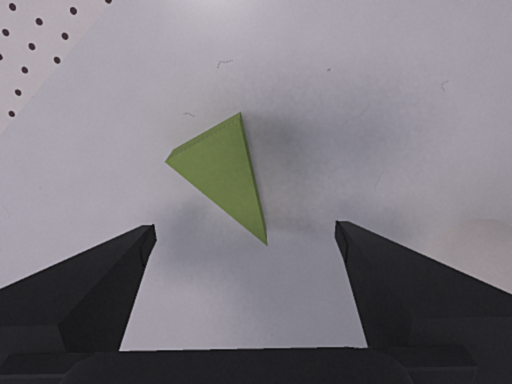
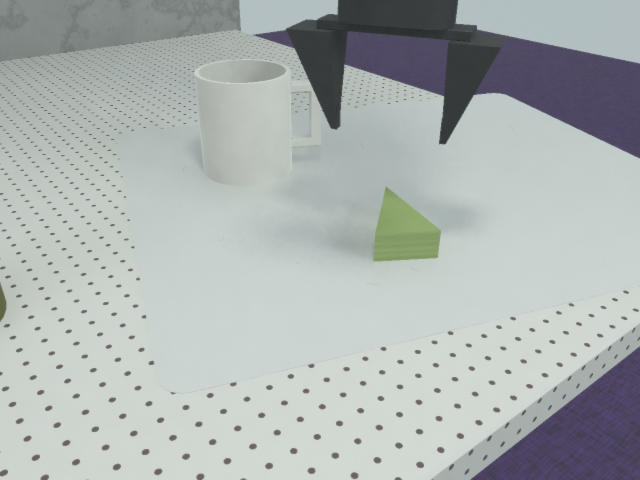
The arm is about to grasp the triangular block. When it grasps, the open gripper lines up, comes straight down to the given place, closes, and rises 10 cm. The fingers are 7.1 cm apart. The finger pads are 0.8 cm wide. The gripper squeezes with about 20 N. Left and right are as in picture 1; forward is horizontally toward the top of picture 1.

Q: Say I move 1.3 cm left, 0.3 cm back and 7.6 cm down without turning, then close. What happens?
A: It's held firmly, and lifts cleanly.
